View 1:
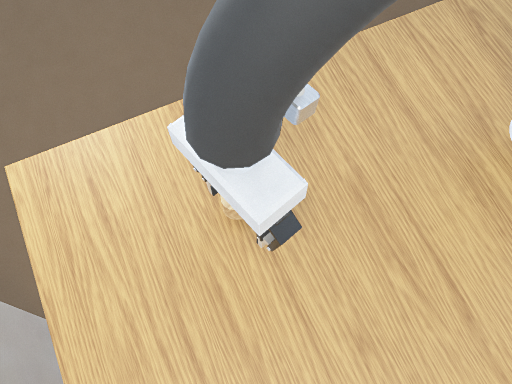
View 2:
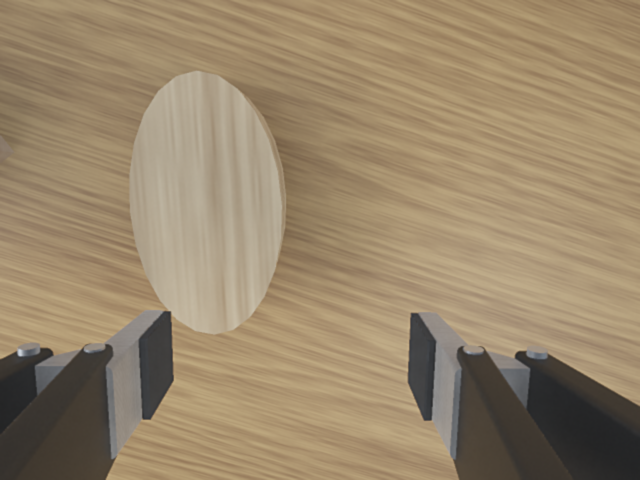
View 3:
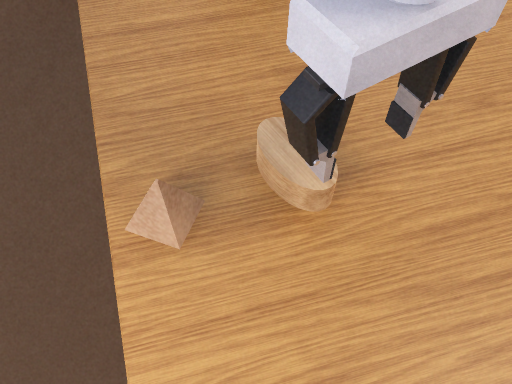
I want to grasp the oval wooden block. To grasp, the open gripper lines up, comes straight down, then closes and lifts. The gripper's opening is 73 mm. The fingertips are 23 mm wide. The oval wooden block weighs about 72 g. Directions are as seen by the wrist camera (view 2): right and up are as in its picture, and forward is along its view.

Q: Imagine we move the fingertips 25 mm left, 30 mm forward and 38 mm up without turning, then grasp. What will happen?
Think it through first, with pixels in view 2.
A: Open fingertips: (128, 226) and (326, 228)
Their height above the table: 21 mm
Way in: clear.
The fingers overlap it by 12 mm from their tips.
Width at the pads: 51 mm
Once gripped, the pads press on it head-on.
Weight: about 72 g
Center of mass: (214, 203), 8 mm horizontally from the middle of where it's gripped
The pads can hold that.
Answer: It's held firmly, and lifts cleanly.

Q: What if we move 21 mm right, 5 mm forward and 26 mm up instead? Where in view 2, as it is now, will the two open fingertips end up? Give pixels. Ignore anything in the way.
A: (244, 261) and (472, 264)

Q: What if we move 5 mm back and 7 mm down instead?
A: (168, 371) and (411, 373)

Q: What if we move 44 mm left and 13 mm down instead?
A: (30, 389) and (267, 390)

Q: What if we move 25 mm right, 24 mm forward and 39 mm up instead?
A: (262, 221) and (466, 223)

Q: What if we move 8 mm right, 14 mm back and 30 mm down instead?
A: (188, 464) and (446, 465)

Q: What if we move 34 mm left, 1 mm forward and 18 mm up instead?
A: (65, 287) and (300, 289)

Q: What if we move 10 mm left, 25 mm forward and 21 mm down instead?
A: (166, 389) and (369, 390)
